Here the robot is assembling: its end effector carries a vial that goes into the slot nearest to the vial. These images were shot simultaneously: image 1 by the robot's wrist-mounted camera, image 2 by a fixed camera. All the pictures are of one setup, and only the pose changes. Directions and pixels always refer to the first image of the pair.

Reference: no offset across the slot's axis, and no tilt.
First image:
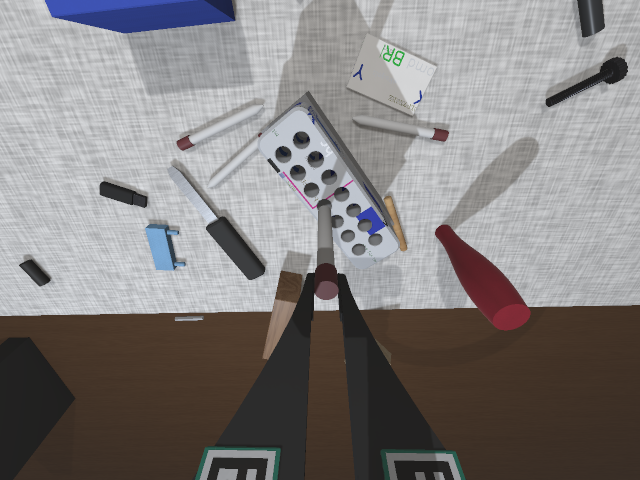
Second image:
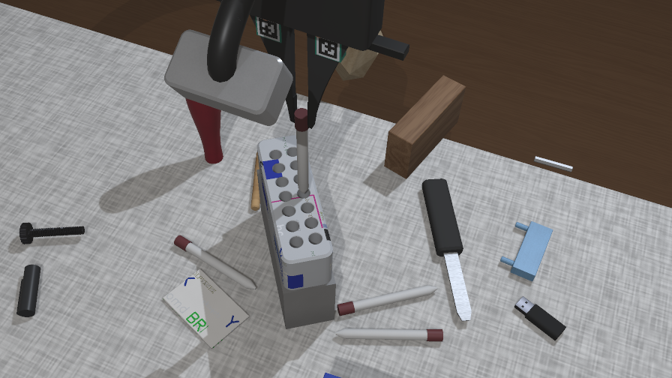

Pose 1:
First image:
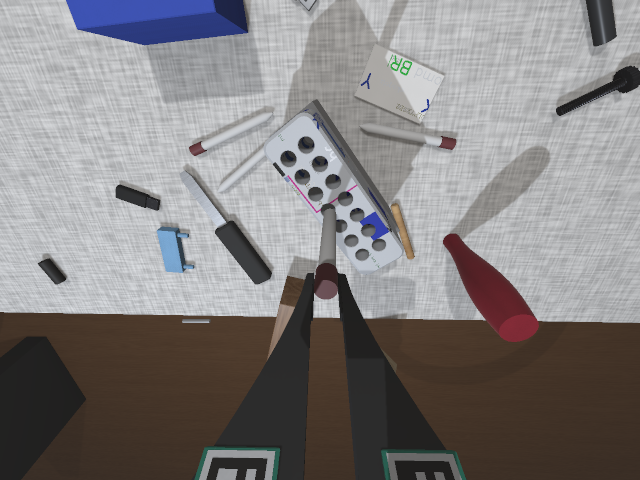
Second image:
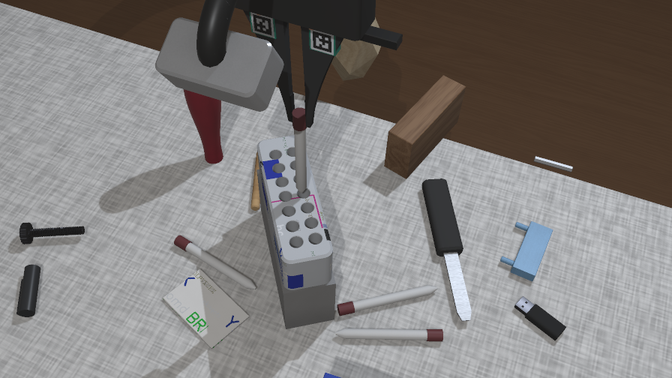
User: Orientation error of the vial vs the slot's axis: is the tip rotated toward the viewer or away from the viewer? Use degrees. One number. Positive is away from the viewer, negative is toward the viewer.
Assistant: 0

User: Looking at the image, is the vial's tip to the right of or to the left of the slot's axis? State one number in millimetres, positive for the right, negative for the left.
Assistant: +1.4

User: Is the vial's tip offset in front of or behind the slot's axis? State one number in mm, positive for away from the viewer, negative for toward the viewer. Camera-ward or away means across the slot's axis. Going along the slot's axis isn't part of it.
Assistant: -0.7

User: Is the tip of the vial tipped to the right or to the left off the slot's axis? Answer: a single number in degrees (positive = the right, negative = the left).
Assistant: 0

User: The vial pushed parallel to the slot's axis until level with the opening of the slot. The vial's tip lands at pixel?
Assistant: (330, 209)

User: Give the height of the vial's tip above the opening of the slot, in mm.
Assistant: 1.0
